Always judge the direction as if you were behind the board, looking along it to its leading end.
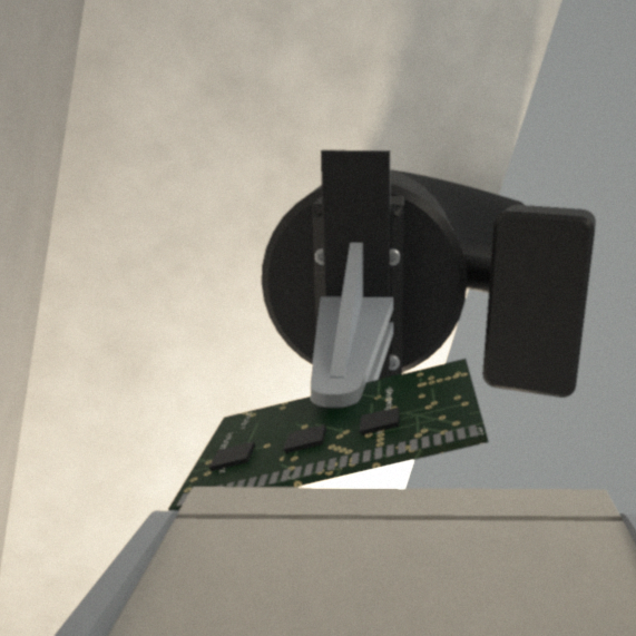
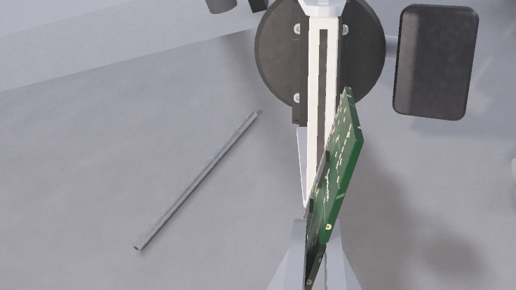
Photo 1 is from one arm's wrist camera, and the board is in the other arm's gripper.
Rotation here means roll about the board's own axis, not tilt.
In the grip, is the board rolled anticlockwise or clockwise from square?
Clockwise
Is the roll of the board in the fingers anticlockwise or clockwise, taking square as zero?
Clockwise
